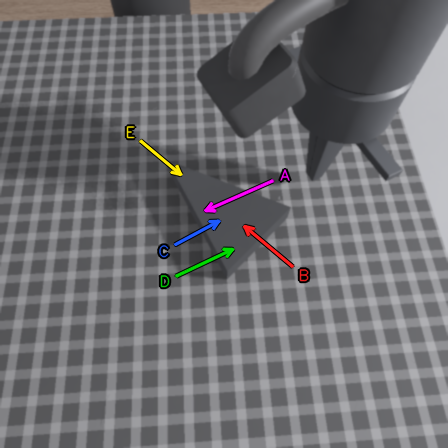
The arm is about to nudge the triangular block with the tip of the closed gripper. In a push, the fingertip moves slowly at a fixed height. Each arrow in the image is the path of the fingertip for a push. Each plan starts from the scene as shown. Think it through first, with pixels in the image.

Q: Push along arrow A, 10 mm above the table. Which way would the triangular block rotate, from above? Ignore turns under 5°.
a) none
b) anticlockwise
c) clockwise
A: Center of mass: [227, 215]
Path: [272, 181] to [205, 210]
Looking along the push, its line passes 11 mm right of the center of mass.
Pushing on the right turns it counterclockwise.
Answer: b

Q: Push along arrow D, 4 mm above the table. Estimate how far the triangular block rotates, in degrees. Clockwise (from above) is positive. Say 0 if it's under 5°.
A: Center of mass: [227, 215]
Path: [176, 275] to [232, 249]
Looking along the push, its line passes 24 mm right of the center of mass.
Pushing on the right turns it counterclockwise.
Answer: -20
